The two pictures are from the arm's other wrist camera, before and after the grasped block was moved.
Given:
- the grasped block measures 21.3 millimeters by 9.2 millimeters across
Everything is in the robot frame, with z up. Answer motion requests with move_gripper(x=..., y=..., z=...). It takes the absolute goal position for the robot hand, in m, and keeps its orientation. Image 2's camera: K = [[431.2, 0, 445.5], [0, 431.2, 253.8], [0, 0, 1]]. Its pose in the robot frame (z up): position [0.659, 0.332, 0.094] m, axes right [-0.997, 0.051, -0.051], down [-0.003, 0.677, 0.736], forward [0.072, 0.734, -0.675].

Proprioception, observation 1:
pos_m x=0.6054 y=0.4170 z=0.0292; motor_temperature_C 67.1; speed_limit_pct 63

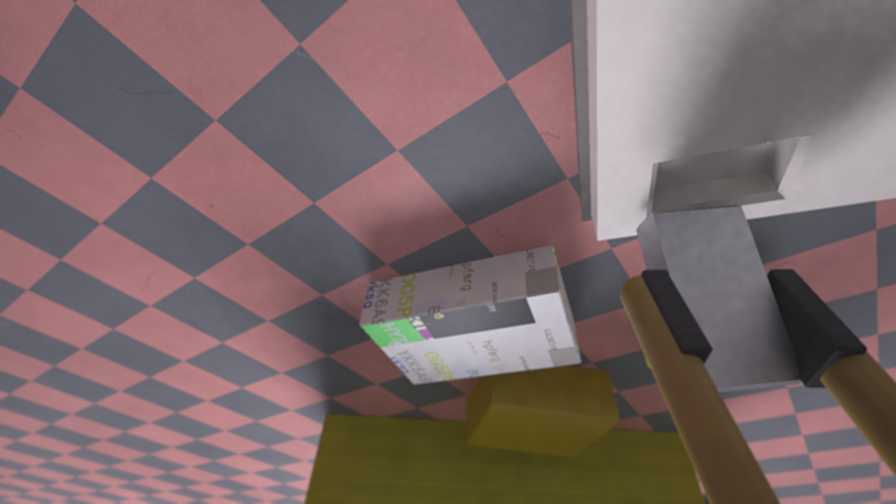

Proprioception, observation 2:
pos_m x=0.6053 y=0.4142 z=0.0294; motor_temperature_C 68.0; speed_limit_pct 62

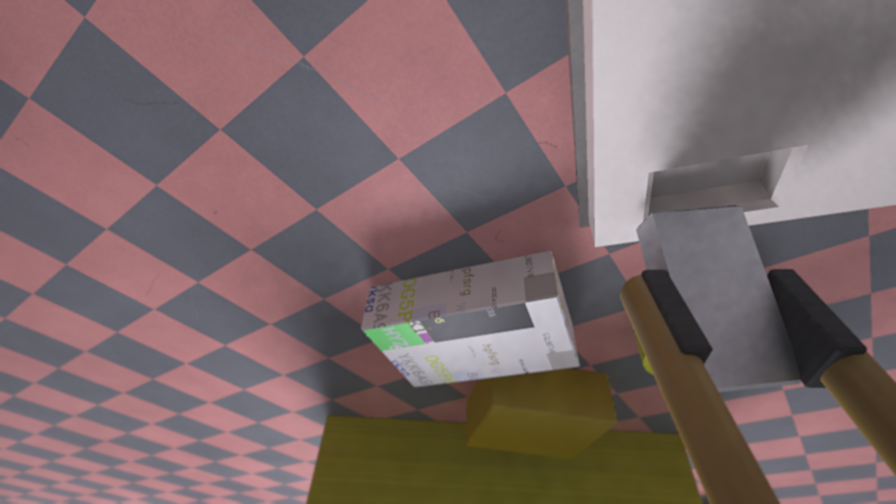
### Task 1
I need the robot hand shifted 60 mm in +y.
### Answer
move_gripper(x=0.6053, y=0.4742, z=0.0294)
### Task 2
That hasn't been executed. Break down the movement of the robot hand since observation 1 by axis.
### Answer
x=-0.0001 y=-0.0028 z=0.0002
